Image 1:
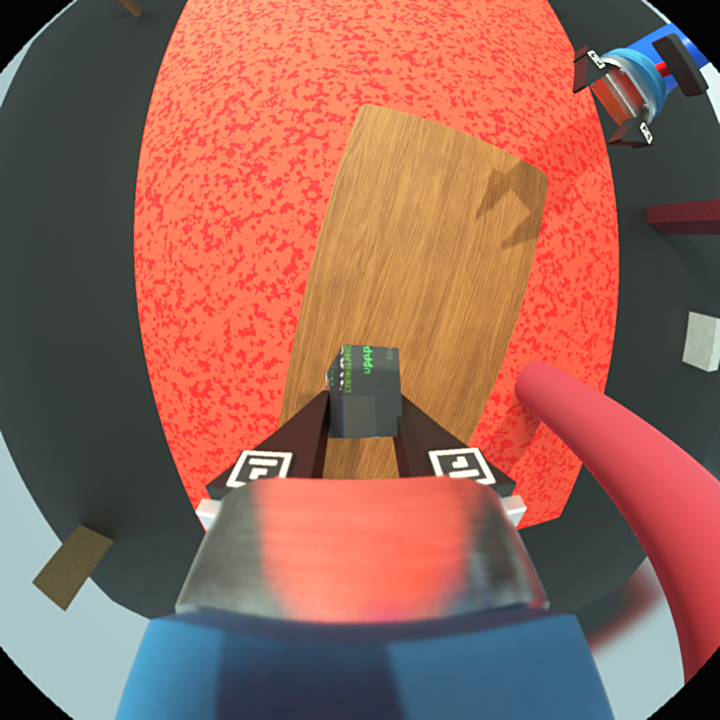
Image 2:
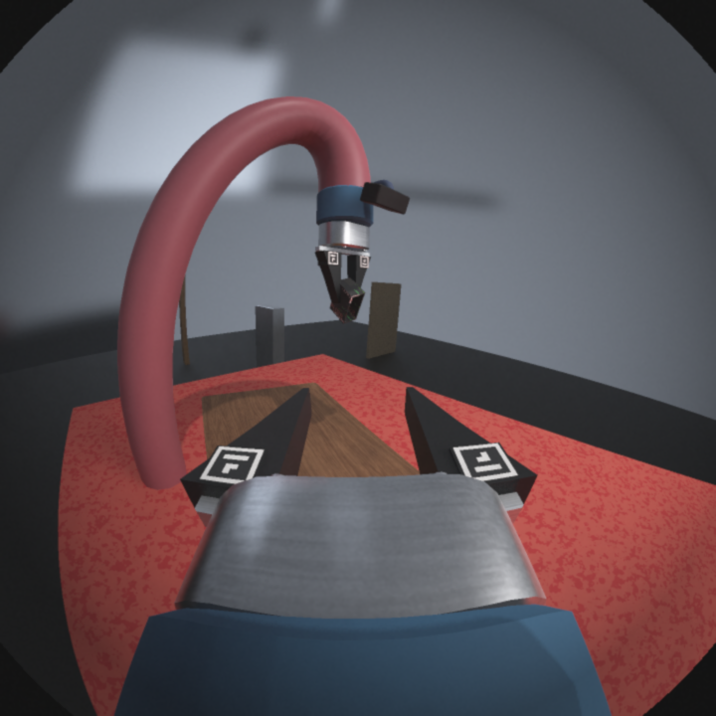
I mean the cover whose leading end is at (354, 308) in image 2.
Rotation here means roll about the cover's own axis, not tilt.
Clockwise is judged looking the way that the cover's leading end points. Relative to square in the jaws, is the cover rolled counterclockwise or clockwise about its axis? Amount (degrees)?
14.2° clockwise

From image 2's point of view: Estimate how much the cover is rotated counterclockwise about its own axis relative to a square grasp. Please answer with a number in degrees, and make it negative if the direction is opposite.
14.2
